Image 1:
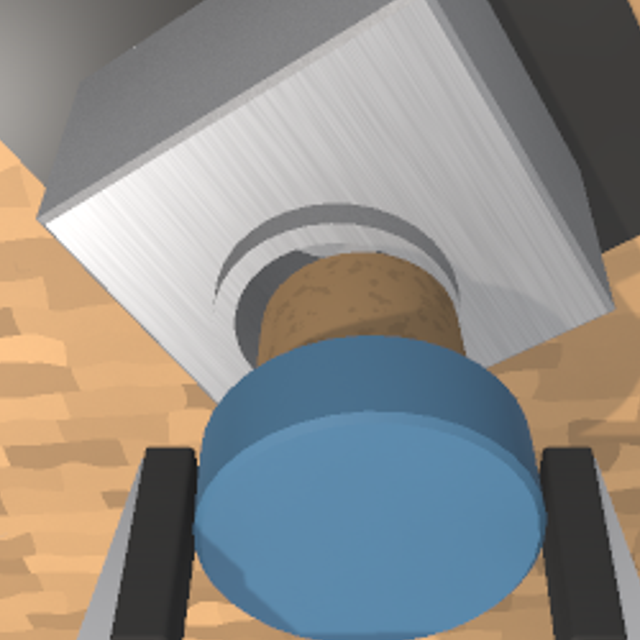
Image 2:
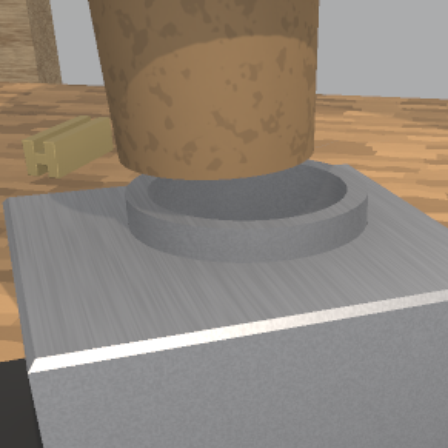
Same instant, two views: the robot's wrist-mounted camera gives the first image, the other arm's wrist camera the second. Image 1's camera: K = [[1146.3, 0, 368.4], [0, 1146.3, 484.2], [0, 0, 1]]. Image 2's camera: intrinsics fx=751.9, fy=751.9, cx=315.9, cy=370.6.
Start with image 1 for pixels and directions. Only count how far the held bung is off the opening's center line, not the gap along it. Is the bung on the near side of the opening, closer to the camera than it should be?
Yes
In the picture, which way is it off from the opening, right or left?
right
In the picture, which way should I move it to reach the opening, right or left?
left
